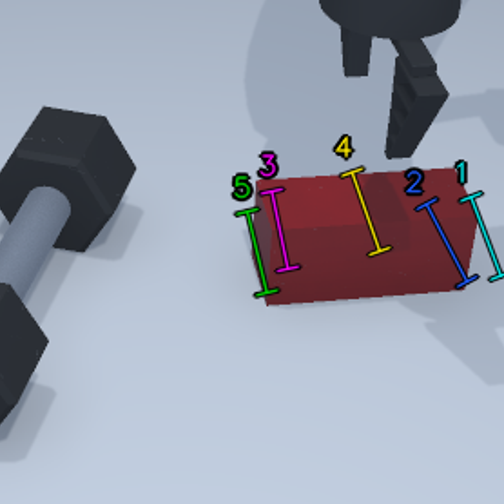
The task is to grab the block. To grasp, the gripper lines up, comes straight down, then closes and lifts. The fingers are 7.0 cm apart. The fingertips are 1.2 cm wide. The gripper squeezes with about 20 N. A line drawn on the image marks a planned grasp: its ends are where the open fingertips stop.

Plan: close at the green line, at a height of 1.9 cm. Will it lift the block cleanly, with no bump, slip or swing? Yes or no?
Yes
